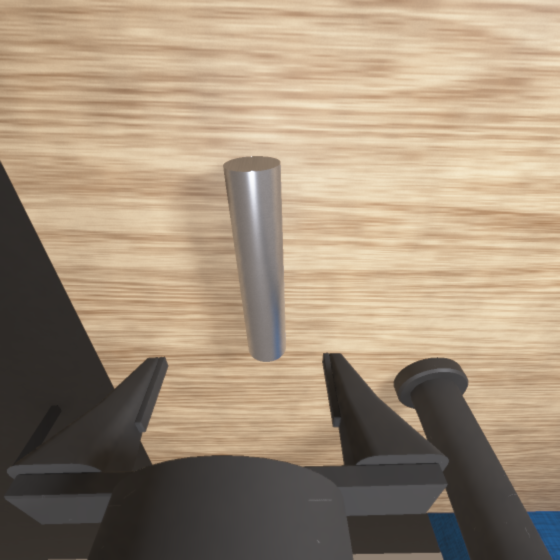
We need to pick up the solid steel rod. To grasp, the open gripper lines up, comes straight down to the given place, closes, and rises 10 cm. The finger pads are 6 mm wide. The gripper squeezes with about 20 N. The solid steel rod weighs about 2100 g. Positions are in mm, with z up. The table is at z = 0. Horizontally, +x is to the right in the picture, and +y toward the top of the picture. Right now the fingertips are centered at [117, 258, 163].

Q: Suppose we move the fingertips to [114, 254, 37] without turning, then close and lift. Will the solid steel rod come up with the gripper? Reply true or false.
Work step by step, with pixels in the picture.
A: Open fingertips: [212, 232] and [297, 230]
Their height above the table: 37 mm
Way in: clear.
The fingers overlap it by 4 mm from their tips.
They meet a corner or a slope.
That's too steep for friction to hold.
Answer: false
